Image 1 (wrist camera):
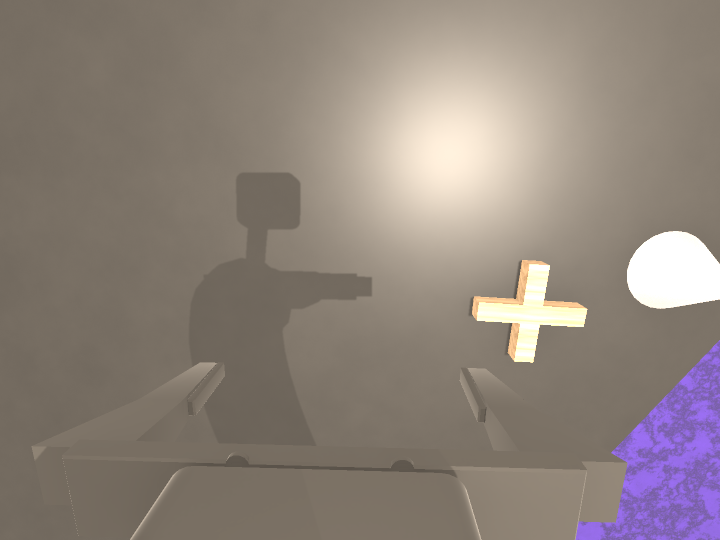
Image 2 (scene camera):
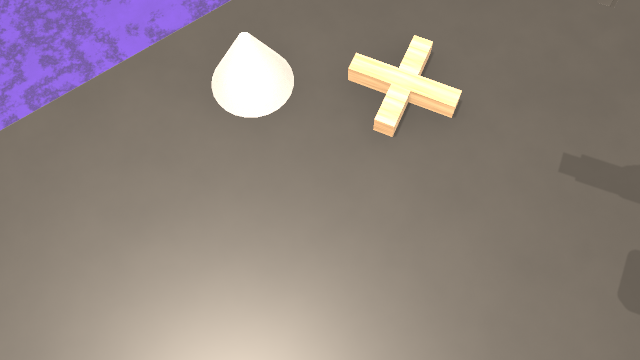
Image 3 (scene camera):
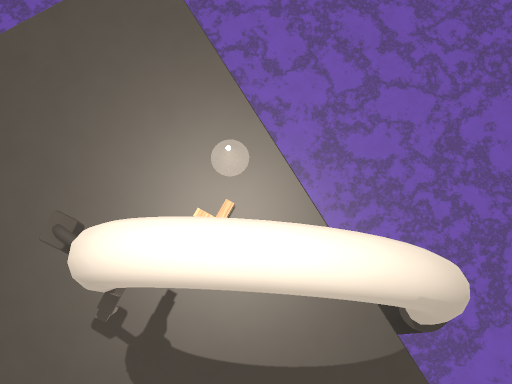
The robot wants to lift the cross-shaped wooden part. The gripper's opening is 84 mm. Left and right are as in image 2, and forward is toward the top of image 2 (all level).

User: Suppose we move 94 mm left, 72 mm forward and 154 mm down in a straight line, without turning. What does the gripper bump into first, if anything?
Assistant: Nothing
